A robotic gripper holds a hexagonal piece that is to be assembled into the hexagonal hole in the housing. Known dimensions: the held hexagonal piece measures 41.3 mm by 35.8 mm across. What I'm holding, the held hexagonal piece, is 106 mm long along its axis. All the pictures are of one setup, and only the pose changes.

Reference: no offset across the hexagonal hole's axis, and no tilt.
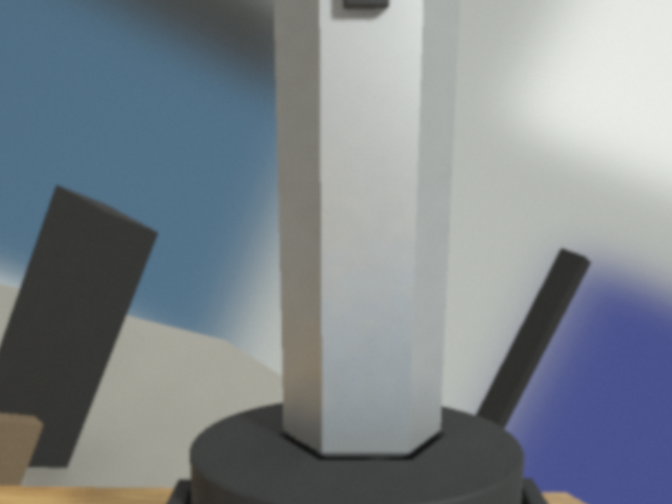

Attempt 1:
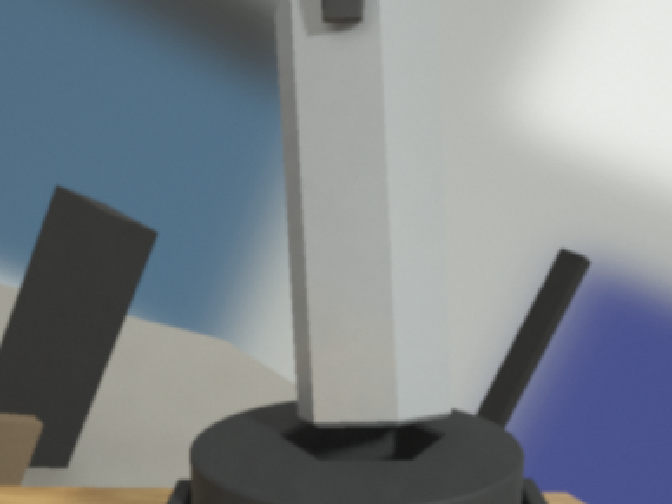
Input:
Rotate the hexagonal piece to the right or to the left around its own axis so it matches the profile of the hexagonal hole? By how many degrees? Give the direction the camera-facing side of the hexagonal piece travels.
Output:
Right, 16°

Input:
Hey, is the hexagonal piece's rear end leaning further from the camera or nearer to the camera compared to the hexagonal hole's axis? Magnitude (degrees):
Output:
Further, 12°

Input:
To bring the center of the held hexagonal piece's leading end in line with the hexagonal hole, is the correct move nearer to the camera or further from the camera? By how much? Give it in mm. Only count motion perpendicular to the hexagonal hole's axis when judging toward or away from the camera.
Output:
Nearer, 0.3 mm
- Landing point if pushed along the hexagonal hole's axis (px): (372, 434)
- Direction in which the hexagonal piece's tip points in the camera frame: [0.05, 0.99, 0.09]

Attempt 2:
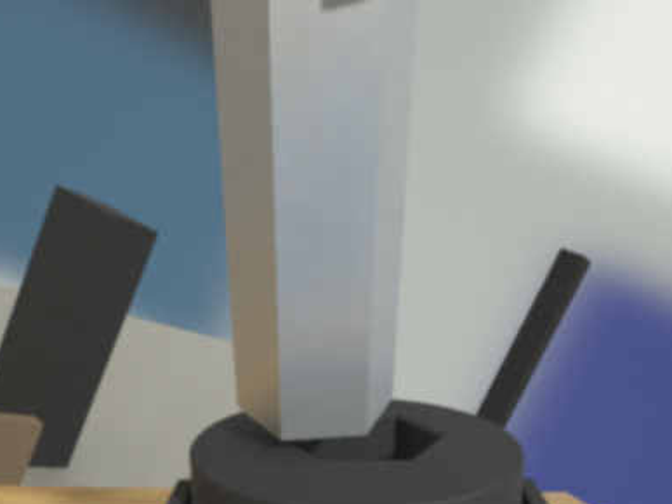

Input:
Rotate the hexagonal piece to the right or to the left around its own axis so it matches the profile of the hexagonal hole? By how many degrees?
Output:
Left, 7°

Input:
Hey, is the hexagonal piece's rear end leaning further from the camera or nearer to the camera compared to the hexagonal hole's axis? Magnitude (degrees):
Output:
Nearer, 13°

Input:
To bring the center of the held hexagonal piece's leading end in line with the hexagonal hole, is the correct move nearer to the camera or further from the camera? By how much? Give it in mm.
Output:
Nearer, 2.2 mm
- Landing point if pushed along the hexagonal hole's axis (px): (315, 431)
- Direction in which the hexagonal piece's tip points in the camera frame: [-0.01, 0.86, 0.51]

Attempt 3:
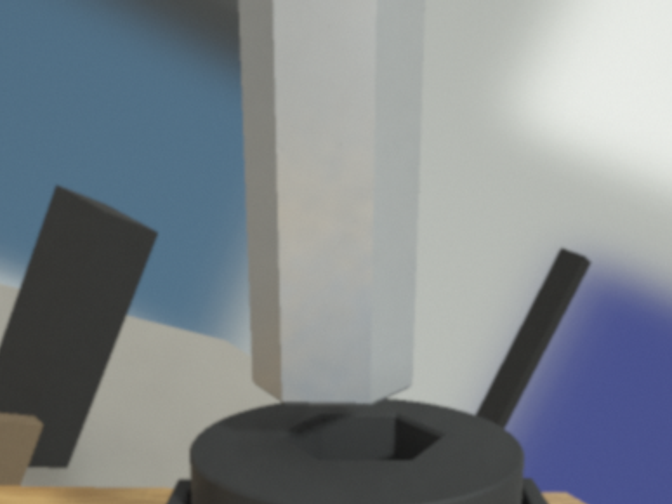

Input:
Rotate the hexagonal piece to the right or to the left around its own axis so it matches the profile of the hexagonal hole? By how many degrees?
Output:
Right, 5°

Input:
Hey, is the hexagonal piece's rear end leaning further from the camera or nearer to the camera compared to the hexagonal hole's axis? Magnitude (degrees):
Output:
0°

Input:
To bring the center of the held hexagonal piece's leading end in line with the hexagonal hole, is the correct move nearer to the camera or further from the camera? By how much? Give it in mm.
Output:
Further, 1.1 mm
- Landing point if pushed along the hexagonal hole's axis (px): (331, 435)
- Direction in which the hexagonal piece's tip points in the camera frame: [0.01, 0.96, 0.29]

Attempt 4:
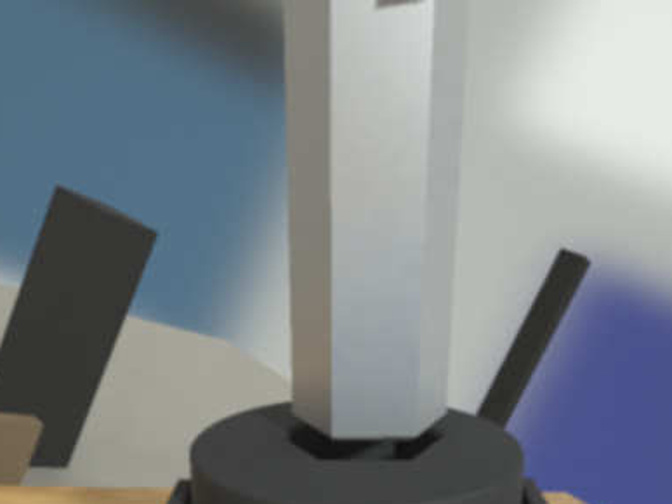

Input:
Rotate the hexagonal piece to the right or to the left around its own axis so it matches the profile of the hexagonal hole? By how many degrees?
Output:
0°

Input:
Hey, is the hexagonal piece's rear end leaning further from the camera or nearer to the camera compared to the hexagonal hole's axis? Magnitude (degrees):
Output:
Nearer, 2°

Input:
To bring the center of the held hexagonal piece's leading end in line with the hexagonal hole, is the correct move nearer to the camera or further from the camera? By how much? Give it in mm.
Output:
Nearer, 4.3 mm
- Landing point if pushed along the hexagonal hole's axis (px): (369, 429)
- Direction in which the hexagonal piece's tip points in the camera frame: [0.01, 0.94, 0.33]

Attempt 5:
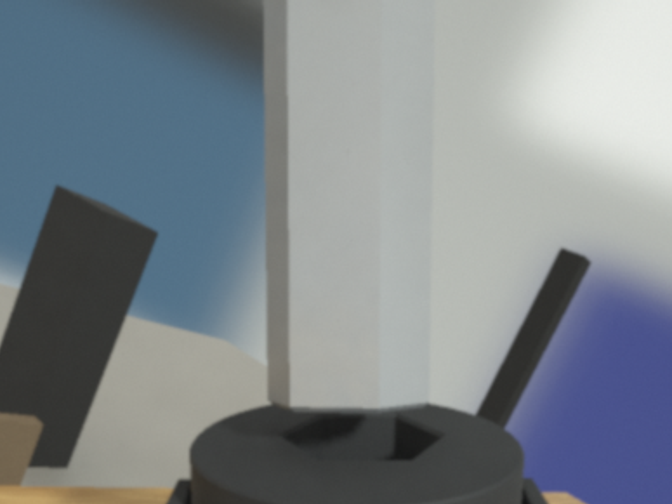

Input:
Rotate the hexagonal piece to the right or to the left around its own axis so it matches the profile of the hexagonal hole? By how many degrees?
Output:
Right, 11°

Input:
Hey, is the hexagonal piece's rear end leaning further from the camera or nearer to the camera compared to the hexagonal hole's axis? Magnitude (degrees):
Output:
Further, 11°

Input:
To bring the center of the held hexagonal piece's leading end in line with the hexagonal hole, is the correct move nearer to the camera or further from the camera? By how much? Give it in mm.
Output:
Further, 6.0 mm
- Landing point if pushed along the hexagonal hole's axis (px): (346, 441)
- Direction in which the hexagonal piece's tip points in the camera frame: [0.00, 0.99, 0.11]

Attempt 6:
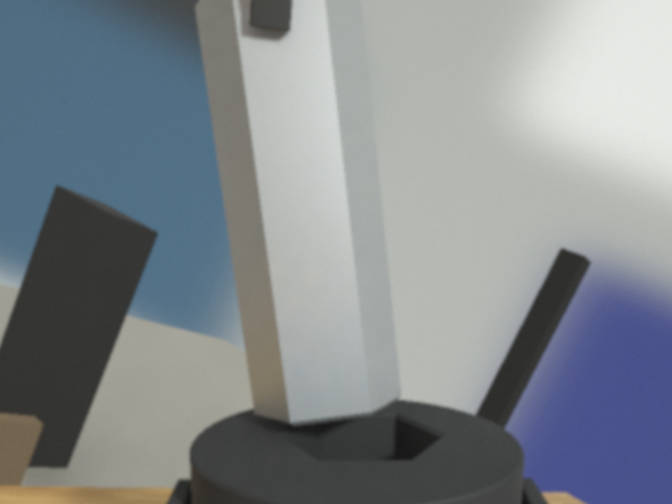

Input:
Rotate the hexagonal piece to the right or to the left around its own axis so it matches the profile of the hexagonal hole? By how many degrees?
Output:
Left, 2°

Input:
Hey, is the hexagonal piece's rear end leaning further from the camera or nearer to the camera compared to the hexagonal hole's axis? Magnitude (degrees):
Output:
Further, 5°

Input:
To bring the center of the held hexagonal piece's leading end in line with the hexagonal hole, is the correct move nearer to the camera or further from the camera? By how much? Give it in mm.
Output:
Nearer, 11.7 mm
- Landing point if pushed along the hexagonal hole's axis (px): (328, 421)
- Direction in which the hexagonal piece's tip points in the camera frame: [0.12, 0.97, 0.20]

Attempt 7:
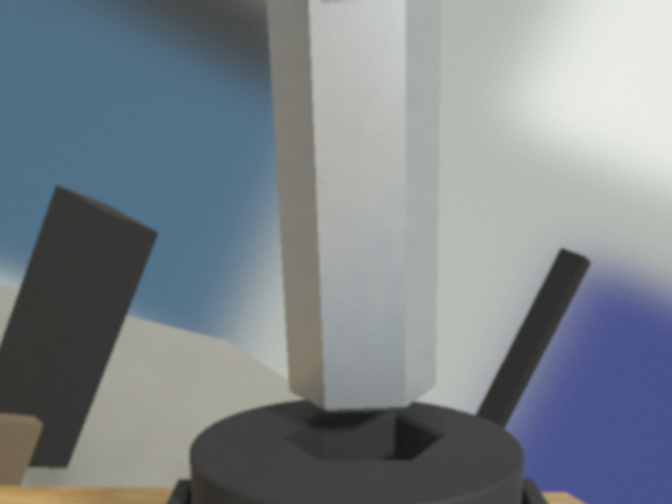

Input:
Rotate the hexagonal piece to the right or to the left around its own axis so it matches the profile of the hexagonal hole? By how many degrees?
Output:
0°

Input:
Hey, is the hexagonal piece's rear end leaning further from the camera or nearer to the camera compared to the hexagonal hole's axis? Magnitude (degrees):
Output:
Nearer, 2°

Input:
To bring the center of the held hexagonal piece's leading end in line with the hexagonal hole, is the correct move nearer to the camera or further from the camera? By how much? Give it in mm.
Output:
Nearer, 16.0 mm
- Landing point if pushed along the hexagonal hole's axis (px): (362, 416)
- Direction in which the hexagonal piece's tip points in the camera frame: [0.04, 0.94, 0.33]
